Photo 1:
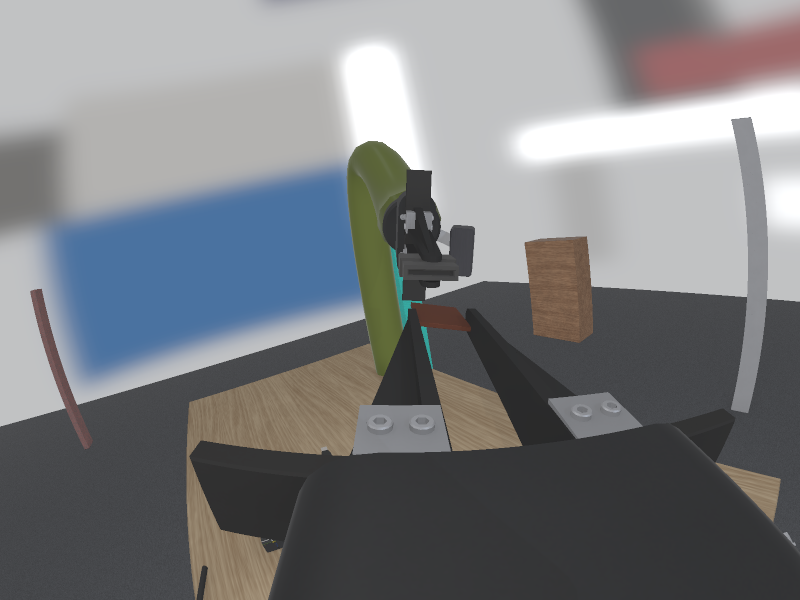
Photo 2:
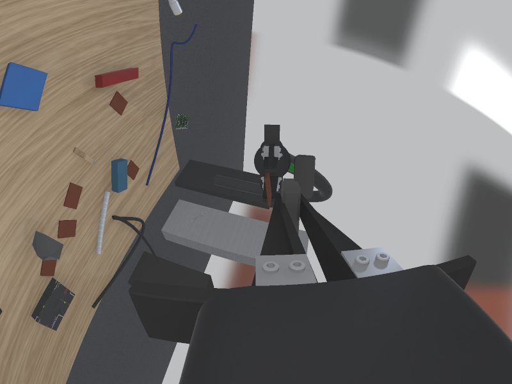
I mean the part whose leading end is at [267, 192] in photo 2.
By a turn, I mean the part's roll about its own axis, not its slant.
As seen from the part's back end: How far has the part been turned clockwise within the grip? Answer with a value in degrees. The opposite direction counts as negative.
8
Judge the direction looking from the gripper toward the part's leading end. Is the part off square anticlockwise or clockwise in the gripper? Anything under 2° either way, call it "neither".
clockwise
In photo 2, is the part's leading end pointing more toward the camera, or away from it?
toward
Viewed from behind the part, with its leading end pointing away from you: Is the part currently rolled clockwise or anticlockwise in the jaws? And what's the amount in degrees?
clockwise, 8°
